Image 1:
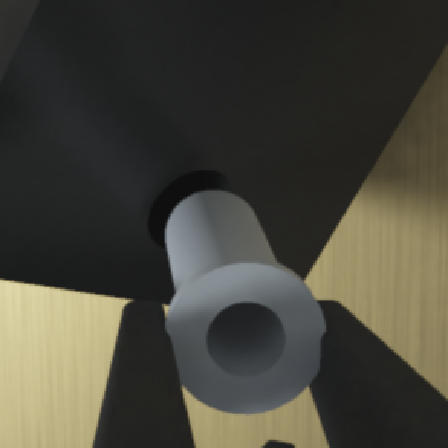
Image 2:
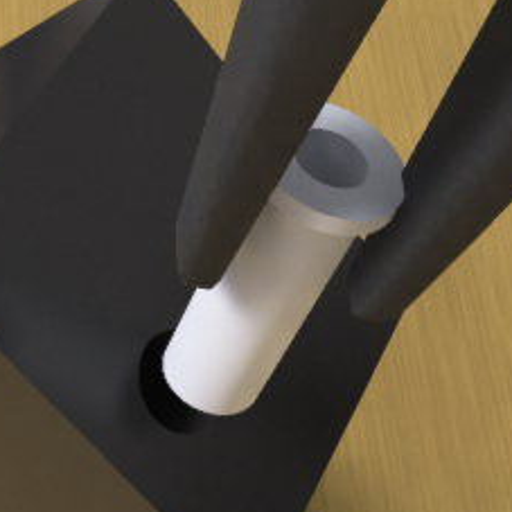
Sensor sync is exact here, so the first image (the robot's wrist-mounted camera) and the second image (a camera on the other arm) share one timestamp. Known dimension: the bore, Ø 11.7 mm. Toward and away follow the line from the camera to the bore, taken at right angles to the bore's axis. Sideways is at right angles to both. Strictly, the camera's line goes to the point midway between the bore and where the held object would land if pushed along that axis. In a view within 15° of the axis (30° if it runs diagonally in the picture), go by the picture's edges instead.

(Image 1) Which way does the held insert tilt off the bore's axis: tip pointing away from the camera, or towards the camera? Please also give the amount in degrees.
away, 31 degrees

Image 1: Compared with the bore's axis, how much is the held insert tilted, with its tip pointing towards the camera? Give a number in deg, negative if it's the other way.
-31

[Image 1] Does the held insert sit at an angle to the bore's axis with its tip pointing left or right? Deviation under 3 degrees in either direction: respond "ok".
right
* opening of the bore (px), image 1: (191, 210)
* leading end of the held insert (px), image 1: (212, 235)
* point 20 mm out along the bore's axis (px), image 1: (277, 315)
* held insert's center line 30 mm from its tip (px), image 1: (242, 329)
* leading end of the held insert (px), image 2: (211, 372)
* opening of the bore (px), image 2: (179, 381)
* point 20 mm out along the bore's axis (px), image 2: (310, 349)
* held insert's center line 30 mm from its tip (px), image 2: (320, 178)
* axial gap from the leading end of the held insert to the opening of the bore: 5.3 mm
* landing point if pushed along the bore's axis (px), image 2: (179, 380)
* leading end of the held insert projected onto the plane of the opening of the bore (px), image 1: (191, 209)
